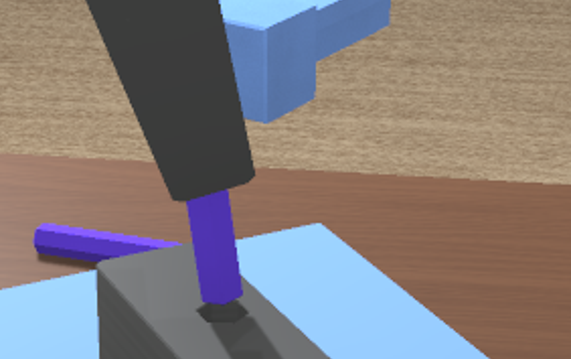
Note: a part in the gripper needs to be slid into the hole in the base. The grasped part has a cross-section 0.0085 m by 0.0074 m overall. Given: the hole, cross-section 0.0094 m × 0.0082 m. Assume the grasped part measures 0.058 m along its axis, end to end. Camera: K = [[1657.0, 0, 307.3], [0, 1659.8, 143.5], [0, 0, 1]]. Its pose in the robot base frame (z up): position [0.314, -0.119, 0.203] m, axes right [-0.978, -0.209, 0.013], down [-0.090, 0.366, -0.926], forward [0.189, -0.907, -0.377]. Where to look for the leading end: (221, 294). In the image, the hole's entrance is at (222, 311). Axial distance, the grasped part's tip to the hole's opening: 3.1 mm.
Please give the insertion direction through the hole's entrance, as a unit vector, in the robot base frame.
[0.00, 0.00, -1.00]
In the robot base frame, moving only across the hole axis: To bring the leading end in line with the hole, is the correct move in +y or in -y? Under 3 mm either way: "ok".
ok
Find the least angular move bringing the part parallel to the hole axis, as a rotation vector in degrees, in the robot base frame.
[5, -6, 0]
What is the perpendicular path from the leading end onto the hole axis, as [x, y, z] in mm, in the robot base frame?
[-0.2, 0.3, 0.0]
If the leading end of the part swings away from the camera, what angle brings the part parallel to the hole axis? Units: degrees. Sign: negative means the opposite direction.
-3.4
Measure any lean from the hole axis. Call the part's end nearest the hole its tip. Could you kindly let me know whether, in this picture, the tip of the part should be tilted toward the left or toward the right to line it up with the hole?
The tip should be tilted toward the left.
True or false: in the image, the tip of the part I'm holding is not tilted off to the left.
True
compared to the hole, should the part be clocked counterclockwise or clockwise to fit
counterclockwise
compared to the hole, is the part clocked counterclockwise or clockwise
clockwise
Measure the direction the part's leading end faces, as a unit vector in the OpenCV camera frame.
[0.11, 0.89, 0.43]
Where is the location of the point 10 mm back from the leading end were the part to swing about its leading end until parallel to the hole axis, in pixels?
(221, 244)
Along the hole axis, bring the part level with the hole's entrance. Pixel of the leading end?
(222, 310)
